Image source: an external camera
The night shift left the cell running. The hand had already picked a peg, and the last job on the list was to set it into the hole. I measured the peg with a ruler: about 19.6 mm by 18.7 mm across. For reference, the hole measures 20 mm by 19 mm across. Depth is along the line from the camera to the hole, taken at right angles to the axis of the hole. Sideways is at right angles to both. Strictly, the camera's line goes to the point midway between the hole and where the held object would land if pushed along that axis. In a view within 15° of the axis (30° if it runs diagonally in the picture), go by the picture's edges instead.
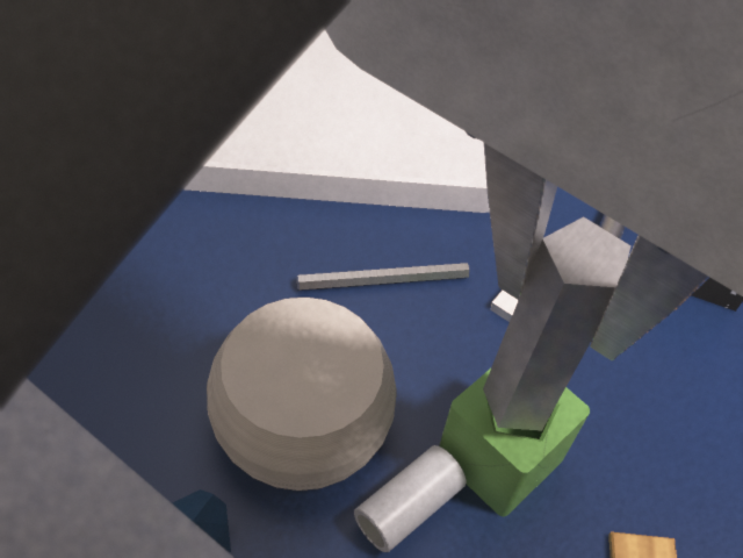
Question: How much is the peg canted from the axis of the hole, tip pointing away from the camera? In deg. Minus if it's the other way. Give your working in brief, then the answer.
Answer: Tip at (518, 401)
50 mm back along its center line: (565, 301)
If it were straight, that would be at (561, 298)
The difference has a component of 1.6 px towards the camera
At about 3.38 px/mm, that's 1.6 / 3.38 = 0.5 mm
Its rear end leans asin(0.5 / 50) = 1° that way, so its tip points away from the camera
=> +1
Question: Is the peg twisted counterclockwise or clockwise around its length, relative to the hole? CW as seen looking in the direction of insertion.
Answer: counterclockwise
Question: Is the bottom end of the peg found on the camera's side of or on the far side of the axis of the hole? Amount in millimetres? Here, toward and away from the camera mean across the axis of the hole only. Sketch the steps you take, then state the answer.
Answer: Tip at (518, 401), hole at (521, 407)
Gap along the axis ≈ 7.8 mm
Pushed straight in, it lands at (512, 414)
Its miss has a component of 10.2 px towards the camera
Scale that way ≈ 3.02 px/mm
Offset = 10.2 / 3.02 = 3.4 mm
=> camera's side, 3.4 mm
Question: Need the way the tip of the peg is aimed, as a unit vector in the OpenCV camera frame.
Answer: [-0.10, 0.58, 0.81]
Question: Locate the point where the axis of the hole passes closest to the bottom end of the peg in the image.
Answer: (526, 394)
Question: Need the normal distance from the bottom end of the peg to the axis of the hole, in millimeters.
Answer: 3.6 mm
